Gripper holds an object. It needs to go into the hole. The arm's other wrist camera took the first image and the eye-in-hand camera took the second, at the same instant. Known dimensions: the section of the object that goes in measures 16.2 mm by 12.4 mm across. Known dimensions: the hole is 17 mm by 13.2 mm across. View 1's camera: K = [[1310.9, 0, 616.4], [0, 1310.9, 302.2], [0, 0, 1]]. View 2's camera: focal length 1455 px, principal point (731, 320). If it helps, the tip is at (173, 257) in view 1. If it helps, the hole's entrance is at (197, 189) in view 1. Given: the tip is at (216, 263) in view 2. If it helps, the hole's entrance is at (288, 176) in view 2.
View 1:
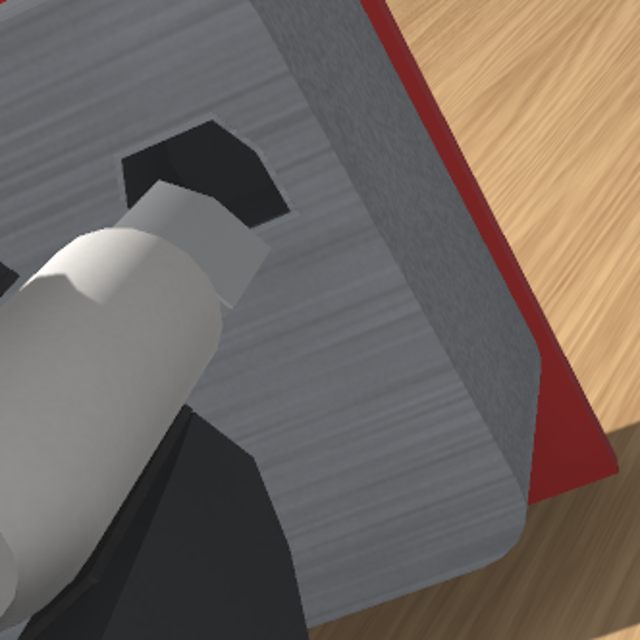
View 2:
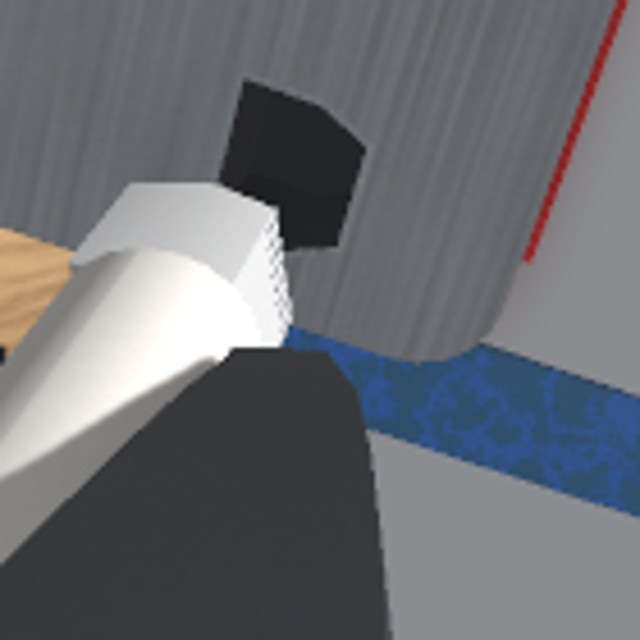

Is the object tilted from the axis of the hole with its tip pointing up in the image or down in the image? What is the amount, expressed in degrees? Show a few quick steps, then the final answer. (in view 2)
Tip at (216, 263)
30 mm back along its center line: (103, 449)
If it were straight, that would be at (87, 434)
The difference has a component of 16.6 px down in the image
At about 11.97 px/mm, that's 16.6 / 11.97 = 1.4 mm
Its rear end leans asin(1.4 / 30) = 3° that way, so its tip points up in the image
=> Up, 3°

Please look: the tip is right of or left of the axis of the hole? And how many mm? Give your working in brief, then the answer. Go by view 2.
Tip at (216, 263), hole at (288, 176)
Gap along the axis ≈ 17.9 mm
Pushed straight in, it lands at (271, 191)
Its miss has a component of 19.9 px left
Scale that way ≈ 9.78 px/mm
Offset = 19.9 / 9.78 = 2.0 mm
=> Left, 2.0 mm

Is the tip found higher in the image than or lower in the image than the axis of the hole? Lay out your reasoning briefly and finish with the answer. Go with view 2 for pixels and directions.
Tip at (216, 263), hole at (288, 176)
Gap along the axis ≈ 17.9 mm
Pushed straight in, it lands at (271, 191)
Its miss has a component of 15.4 px down in the image
Scale that way ≈ 9.24 px/mm
Offset = 15.4 / 9.24 = 1.7 mm
=> Lower

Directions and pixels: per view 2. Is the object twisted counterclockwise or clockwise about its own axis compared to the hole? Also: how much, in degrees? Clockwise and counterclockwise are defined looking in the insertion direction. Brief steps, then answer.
Across its tip, its midline runs from (147, 263) to (284, 263)
Matched to the hole, that would run from (147, 242) to (283, 285)
So it's rolled about 21° counterclockwise
=> Counterclockwise, 21°

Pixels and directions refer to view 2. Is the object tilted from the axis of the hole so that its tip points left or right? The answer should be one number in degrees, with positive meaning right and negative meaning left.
-2

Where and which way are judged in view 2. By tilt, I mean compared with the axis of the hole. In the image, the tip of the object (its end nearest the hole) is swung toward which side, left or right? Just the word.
left
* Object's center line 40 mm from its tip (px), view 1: (13, 457)
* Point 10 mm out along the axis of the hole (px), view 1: (170, 224)
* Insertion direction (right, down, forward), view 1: [0.00, -0.45, 0.89]
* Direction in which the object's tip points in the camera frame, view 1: [-0.01, -0.40, 0.92]
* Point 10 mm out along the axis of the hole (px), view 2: (260, 213)
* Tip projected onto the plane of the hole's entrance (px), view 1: (220, 192)
